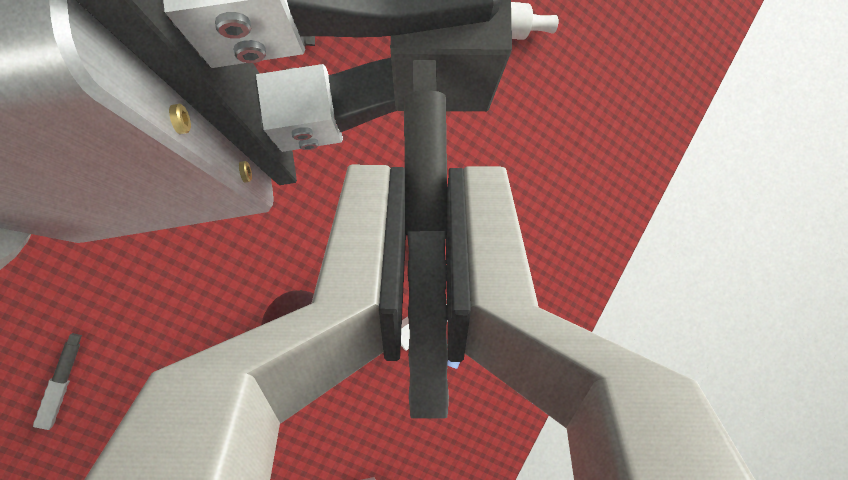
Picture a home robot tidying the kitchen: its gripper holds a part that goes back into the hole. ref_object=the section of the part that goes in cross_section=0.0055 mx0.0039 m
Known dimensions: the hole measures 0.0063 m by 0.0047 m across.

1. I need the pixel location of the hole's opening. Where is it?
(425, 69)
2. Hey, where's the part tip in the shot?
(424, 66)
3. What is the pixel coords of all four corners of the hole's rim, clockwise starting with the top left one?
(413, 61), (438, 62), (436, 77), (413, 76)
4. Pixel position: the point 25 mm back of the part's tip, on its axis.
(426, 207)
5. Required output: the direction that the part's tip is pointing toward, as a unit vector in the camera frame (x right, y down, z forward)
[-0.01, -1.00, 0.09]
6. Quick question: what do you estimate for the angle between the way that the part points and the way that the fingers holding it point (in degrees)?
35
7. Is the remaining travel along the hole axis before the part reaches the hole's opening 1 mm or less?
No
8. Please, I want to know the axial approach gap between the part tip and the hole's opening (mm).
3.3
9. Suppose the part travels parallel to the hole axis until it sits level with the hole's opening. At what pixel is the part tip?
(424, 49)
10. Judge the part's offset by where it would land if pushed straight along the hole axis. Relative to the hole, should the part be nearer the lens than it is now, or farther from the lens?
Farther
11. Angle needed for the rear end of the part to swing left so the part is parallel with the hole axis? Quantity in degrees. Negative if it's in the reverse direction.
1
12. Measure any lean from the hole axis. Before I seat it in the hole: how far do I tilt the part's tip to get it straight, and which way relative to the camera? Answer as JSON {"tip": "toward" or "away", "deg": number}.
{"tip": "away", "deg": 2}
